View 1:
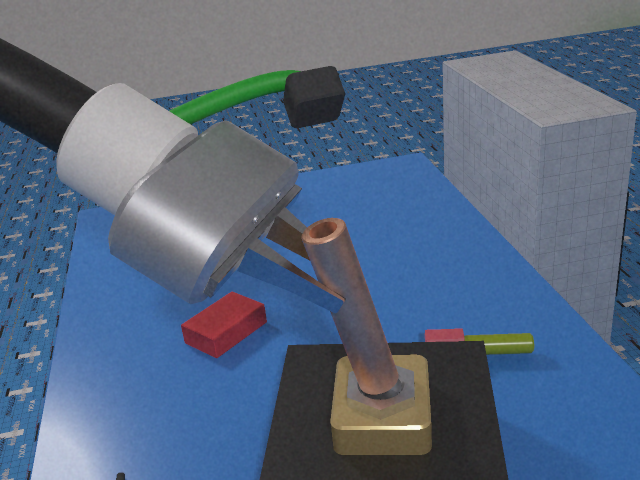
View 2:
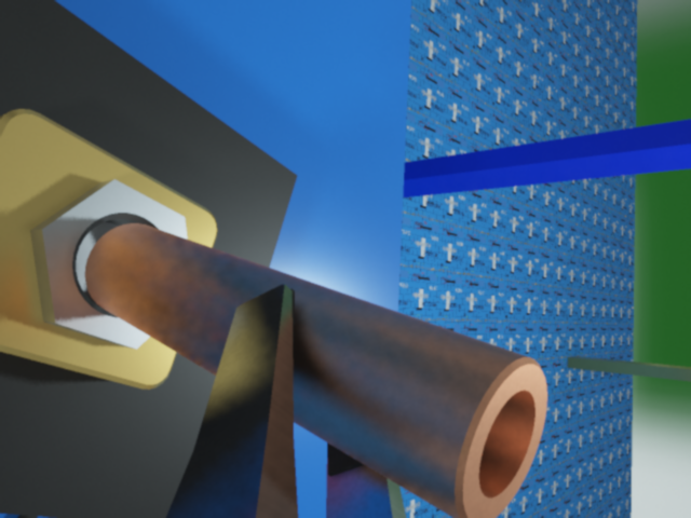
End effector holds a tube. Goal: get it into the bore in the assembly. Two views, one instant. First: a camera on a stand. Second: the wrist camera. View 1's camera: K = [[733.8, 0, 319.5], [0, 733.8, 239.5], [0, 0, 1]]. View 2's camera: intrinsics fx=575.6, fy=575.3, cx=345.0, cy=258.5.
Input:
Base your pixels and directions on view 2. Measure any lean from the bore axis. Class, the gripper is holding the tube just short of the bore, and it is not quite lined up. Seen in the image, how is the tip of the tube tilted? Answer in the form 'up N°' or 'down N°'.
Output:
up 13°
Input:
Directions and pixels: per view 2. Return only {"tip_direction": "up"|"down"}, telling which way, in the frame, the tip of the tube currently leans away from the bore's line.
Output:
{"tip_direction": "up"}
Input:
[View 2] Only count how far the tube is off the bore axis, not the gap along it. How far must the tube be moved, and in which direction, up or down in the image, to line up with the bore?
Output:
1.2 mm up
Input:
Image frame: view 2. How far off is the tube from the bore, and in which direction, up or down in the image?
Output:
1.2 mm down
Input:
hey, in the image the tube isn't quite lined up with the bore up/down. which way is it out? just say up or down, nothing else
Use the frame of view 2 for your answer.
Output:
down
